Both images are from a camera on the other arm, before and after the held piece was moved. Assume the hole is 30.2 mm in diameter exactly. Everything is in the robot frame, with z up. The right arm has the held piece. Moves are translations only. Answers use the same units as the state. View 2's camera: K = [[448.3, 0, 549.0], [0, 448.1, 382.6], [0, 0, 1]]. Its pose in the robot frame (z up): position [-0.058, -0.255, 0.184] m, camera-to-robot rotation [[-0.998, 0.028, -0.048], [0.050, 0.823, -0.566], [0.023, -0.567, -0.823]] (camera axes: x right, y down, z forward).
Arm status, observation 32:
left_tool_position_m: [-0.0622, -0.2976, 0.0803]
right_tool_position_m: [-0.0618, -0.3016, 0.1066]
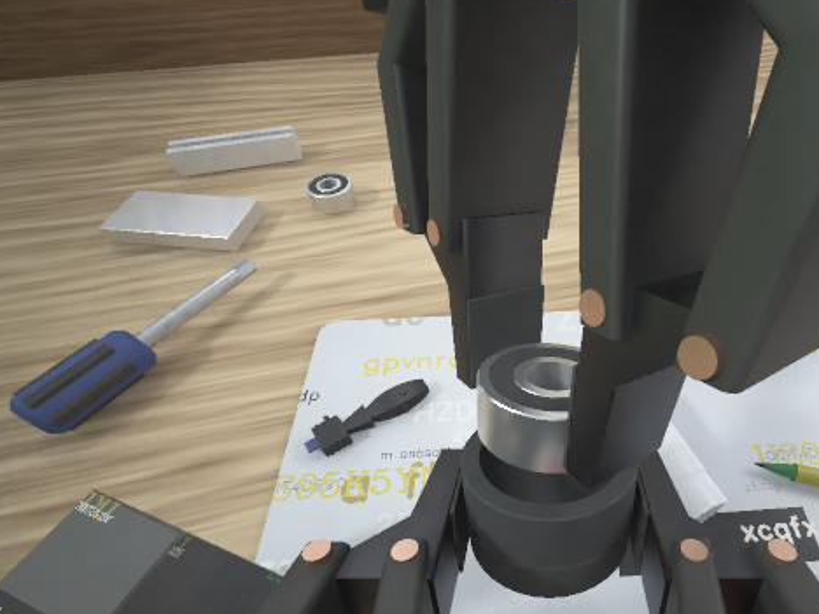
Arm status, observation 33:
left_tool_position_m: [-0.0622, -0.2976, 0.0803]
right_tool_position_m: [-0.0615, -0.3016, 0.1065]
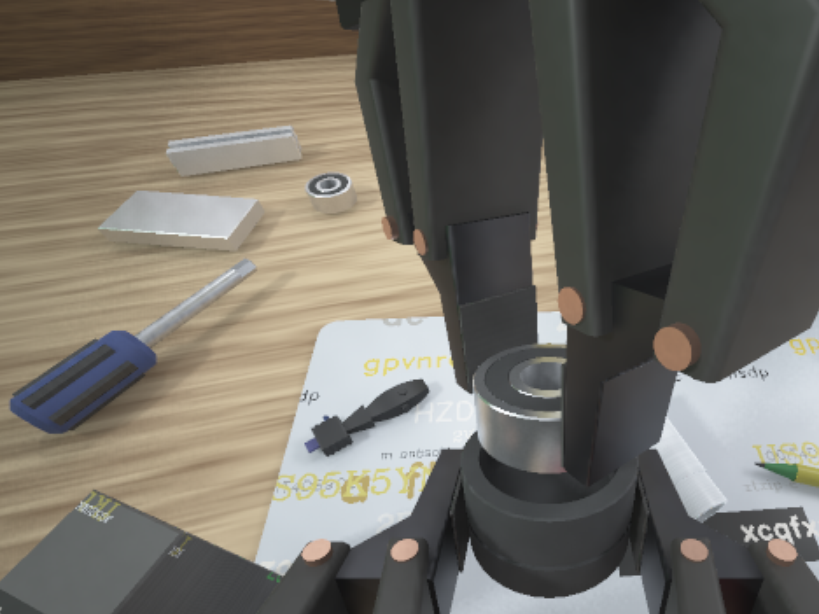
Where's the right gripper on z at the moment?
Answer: 0.1065
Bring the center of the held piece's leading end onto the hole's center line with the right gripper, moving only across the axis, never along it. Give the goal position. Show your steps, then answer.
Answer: Now at [-0.0615, -0.3016, 0.1065]
Move by [-0.0001, 0.0000, 0.0000]
x: -0.0615 - 0.0001 = -0.0616
y: -0.3016 + 0.0000 = -0.3016
z: 0.1065 + 0.0000 = 0.1065
Final answer: [-0.0616, -0.3016, 0.1065]
